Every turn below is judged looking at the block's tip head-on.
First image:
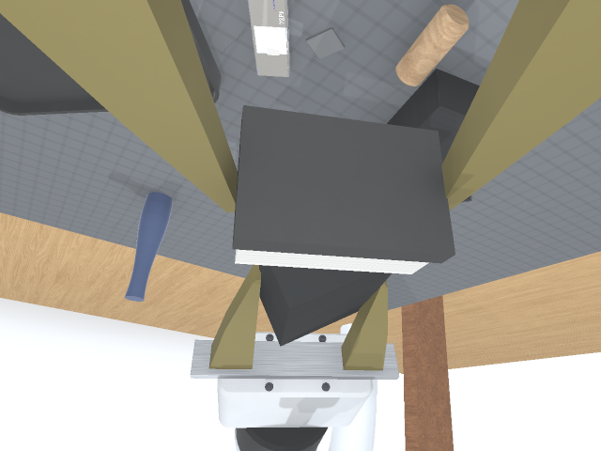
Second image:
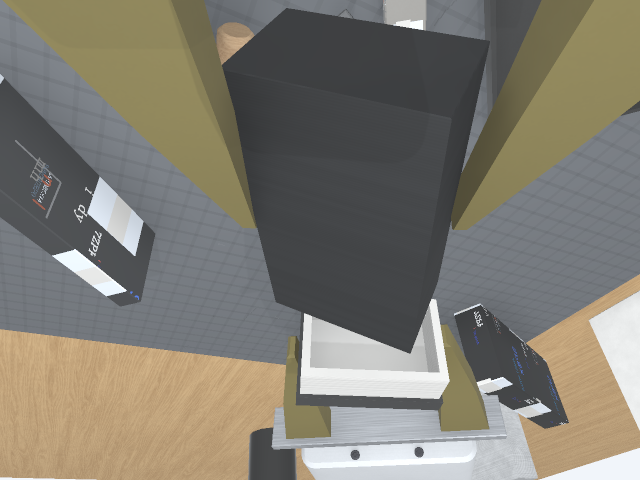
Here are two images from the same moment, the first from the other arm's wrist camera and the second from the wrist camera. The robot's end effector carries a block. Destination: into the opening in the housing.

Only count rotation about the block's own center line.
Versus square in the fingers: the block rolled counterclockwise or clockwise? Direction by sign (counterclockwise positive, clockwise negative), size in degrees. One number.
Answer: 24.3
